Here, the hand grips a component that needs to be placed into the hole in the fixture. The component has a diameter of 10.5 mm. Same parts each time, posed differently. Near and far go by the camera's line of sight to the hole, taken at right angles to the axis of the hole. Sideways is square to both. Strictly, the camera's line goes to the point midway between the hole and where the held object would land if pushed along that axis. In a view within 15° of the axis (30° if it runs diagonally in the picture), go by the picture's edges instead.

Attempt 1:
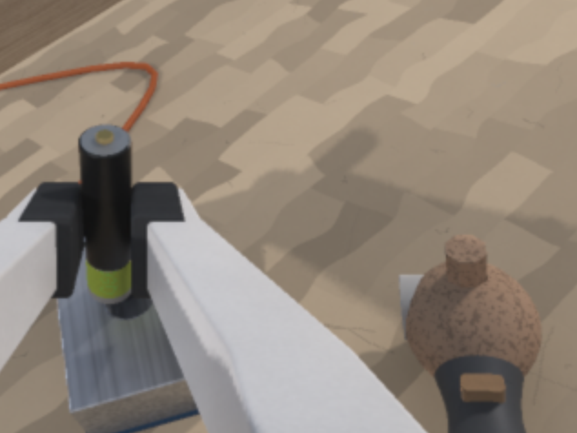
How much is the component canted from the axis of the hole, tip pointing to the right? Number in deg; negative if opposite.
-17

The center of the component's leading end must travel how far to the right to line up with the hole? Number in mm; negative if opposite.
3.0

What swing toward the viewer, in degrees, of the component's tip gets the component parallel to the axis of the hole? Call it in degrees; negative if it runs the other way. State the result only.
-4
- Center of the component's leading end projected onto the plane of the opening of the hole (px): (113, 292)
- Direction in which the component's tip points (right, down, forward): [0.00, 0.80, 0.60]
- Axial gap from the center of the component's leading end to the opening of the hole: 2.9 mm

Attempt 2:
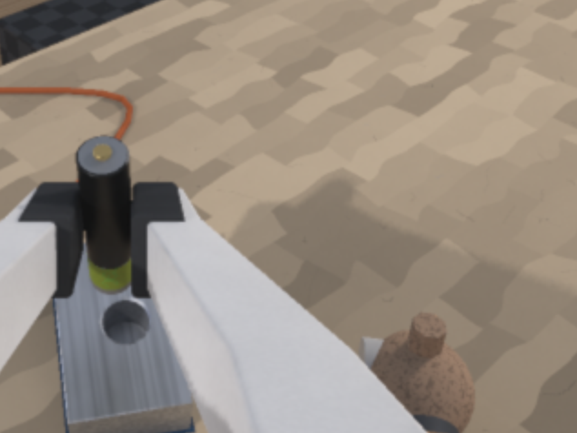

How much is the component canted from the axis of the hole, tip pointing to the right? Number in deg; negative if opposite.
1

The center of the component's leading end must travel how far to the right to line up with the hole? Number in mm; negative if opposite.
2.8

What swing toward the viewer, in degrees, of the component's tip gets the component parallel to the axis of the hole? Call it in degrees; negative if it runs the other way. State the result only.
-1
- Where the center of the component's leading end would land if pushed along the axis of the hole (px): (114, 320)
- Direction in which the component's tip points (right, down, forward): [0.02, 0.69, 0.73]
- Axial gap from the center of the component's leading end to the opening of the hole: 22.3 mm

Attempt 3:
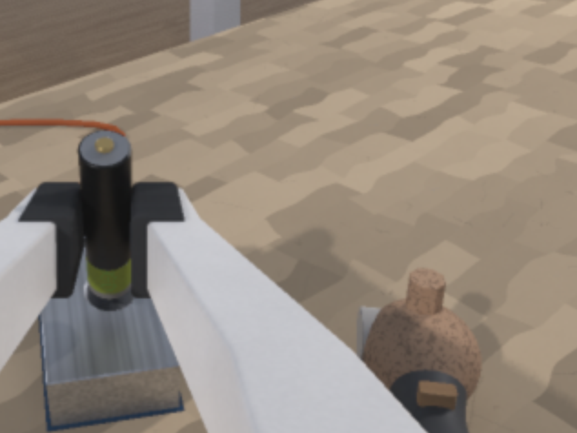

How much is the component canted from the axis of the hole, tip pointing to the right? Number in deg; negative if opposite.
0

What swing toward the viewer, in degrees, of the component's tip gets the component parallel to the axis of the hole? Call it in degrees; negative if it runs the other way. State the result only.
5
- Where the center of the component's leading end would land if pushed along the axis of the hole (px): (111, 304)
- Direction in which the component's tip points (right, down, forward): [0.00, 0.74, 0.67]
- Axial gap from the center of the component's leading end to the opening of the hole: 8.8 mm
